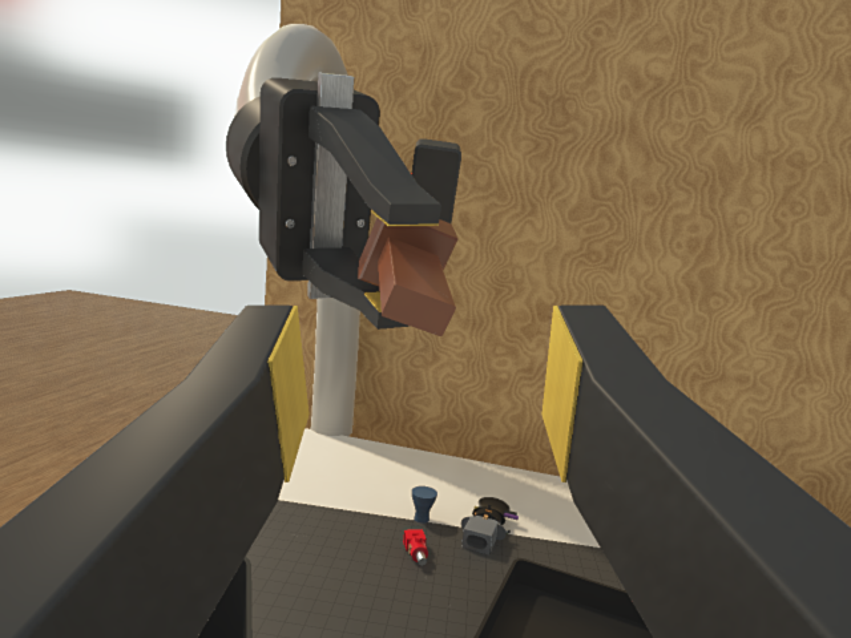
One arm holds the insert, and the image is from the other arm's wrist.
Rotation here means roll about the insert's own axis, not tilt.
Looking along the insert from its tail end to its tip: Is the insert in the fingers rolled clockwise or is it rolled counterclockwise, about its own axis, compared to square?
counterclockwise

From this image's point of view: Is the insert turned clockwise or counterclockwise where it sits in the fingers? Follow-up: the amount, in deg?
clockwise, 16°

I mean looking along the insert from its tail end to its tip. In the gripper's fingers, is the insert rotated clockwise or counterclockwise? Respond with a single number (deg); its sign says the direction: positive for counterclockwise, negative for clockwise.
16

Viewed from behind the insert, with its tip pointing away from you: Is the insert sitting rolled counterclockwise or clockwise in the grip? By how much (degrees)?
counterclockwise, 16°
